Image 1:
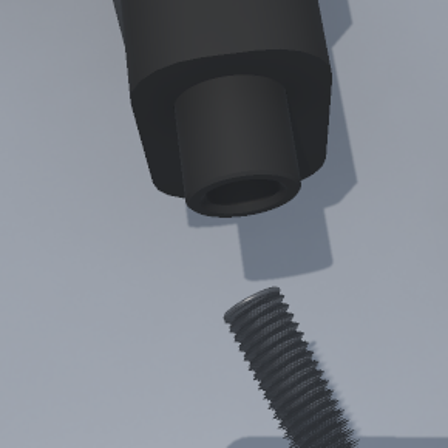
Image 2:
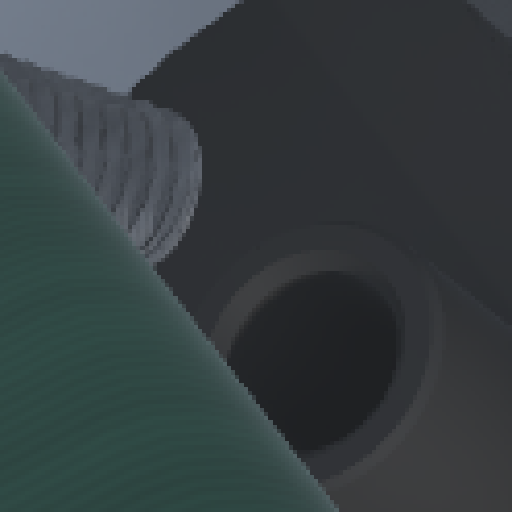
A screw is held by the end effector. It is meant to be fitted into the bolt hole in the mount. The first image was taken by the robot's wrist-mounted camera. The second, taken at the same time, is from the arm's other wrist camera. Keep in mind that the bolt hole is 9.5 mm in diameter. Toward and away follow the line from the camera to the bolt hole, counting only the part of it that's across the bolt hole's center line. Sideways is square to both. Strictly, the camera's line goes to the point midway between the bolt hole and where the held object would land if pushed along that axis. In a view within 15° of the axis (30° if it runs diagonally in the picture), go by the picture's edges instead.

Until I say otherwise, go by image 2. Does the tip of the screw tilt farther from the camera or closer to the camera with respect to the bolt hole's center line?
closer
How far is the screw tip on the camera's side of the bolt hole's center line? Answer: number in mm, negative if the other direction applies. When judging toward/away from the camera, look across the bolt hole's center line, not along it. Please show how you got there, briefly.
Image 2: tip at (152, 193), bolt hole at (301, 354)
Image 1: tip at (250, 301), bolt hole at (244, 196)
Let g be the gap along the axis, d the offset away from image 2's camera, and s the offset downward in image 2
s ≈ -1.9 mm
In image 2 it looks 9.6 mm out along the axis: 0.64 g + 0.77 d + 0.01 s = 9.6
In image 1 it looks 12.7 mm out along the axis: 0.93 g + 0.34 d - 0.13 s = 12.7
Solving: g = 12.7 mm, d = 2.0 mm
Answer: -2.0
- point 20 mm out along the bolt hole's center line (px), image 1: (266, 355)
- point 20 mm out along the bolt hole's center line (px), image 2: (61, 177)
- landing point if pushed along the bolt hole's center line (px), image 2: (297, 302)
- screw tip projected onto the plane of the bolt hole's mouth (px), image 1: (237, 205)
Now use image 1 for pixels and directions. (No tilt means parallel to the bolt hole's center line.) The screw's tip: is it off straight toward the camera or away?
Toward, by 5°.
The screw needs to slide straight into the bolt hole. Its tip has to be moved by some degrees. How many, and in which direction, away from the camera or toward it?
5 degrees, away from the camera.
